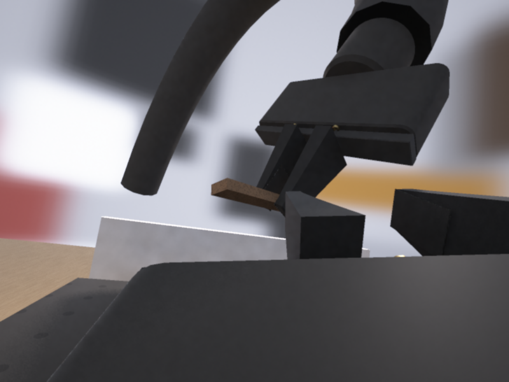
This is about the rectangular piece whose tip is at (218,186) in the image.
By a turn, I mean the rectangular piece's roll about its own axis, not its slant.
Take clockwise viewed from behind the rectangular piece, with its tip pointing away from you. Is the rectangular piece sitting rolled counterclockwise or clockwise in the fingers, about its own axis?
clockwise
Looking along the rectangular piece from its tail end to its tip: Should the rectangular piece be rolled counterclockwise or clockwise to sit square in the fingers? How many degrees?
28.2° counterclockwise
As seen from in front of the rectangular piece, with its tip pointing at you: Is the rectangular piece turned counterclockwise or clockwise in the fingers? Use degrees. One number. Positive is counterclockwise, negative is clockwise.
28.2
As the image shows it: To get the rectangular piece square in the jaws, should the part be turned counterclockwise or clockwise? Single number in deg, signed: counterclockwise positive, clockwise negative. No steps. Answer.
-28.2
